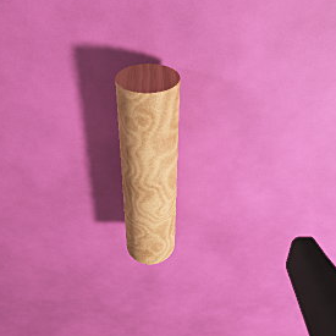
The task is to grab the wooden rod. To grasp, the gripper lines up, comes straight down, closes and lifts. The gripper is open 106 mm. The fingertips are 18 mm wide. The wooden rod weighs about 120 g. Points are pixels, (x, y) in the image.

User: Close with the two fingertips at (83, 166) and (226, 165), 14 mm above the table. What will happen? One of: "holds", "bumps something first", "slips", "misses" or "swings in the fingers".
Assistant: holds
